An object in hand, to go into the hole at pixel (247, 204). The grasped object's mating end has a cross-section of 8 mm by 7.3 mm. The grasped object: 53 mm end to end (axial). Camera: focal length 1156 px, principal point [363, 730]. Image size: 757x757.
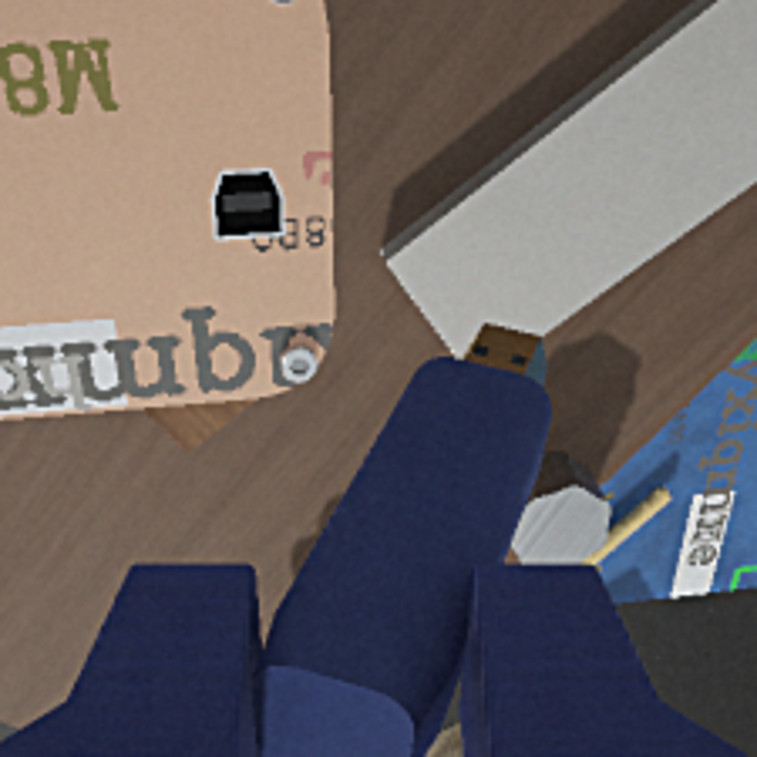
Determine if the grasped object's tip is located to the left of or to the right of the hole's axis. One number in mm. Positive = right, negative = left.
+21.1
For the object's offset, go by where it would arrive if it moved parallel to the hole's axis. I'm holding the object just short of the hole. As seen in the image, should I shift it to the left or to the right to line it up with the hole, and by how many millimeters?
To the left, 21.1 mm
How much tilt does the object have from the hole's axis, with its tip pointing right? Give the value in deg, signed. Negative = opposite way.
+25
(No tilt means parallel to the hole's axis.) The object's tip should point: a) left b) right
a
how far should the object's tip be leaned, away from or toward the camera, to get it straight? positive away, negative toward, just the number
-10°
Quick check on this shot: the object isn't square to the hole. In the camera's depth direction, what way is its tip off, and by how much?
Away from the camera, 10°
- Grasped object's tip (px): [506, 363]
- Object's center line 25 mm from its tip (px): [440, 503]
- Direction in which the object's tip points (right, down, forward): [0.30, -0.68, 0.67]
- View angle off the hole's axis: 22°
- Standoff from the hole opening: 57.3 mm
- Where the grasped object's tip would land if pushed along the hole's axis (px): [398, 147]
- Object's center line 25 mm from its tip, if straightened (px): [581, 512]
